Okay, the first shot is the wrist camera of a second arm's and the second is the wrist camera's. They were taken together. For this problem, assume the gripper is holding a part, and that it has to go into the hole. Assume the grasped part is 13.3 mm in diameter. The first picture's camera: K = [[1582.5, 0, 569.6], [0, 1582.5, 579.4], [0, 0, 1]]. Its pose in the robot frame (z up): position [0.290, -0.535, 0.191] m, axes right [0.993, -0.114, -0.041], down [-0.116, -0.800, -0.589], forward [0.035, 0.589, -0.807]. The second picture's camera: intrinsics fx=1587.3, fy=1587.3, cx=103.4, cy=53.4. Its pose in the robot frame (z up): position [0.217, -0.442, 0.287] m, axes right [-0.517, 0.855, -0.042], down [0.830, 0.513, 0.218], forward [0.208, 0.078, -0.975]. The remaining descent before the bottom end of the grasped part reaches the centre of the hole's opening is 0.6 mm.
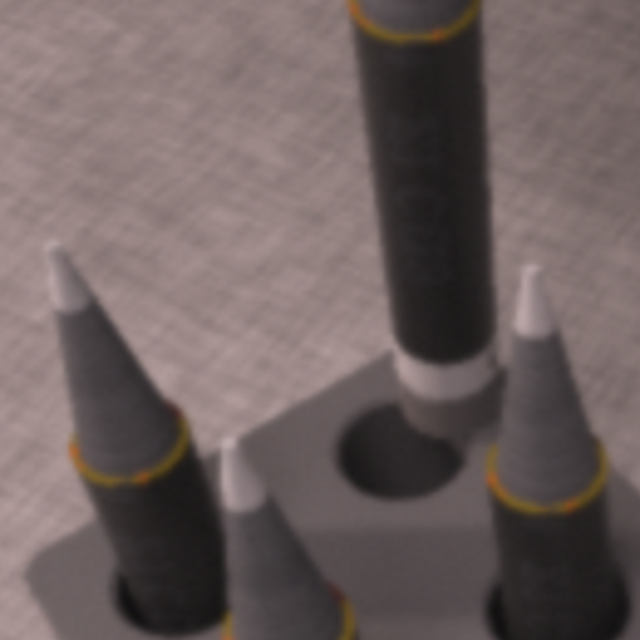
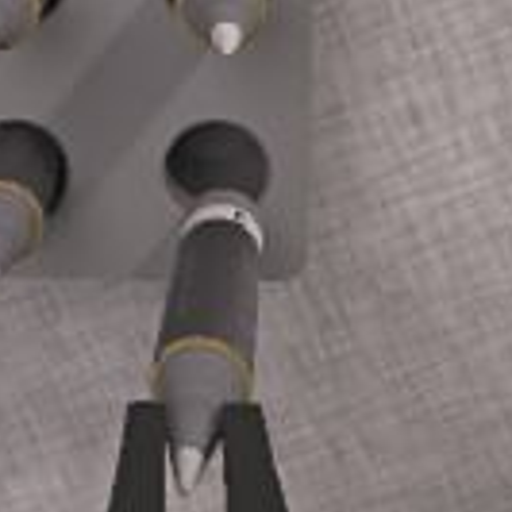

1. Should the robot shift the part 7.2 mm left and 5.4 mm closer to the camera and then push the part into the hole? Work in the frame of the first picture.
No. Tilt the part's rear end 4° farther from the camera, pivoting on its leading end. Then make that move, and slide it straight in.
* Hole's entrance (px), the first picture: (403, 445)
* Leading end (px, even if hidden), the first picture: (452, 403)
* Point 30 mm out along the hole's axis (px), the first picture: (370, 275)
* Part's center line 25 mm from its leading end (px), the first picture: (439, 271)
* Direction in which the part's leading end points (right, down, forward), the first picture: [-0.01, 0.54, 0.84]
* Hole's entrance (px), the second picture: (215, 173)
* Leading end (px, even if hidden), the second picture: (223, 226)
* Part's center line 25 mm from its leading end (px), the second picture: (215, 279)
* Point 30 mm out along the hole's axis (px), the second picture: (220, 233)
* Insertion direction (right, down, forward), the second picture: [0.04, -0.22, 0.98]
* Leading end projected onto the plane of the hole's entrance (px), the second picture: (223, 225)
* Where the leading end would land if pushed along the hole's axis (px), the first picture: (452, 406)
